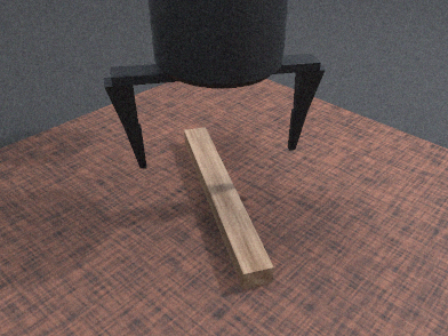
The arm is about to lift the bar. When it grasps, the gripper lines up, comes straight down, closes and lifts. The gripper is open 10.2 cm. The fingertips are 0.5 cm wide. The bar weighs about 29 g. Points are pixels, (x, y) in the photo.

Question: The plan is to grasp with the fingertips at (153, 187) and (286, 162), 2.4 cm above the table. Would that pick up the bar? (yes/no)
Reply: no
